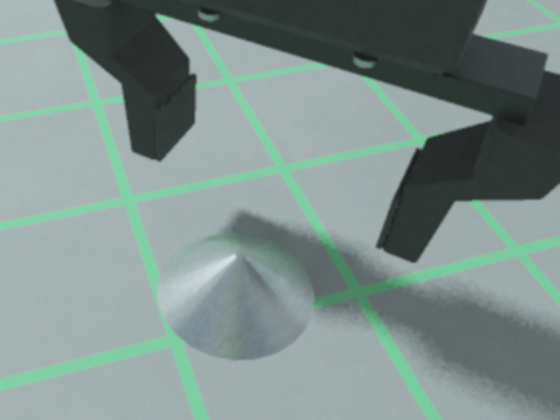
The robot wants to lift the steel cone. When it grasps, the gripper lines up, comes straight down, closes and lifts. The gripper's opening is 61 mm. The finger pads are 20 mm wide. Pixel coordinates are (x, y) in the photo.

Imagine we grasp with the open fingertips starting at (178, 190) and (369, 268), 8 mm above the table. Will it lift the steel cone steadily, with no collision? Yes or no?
No
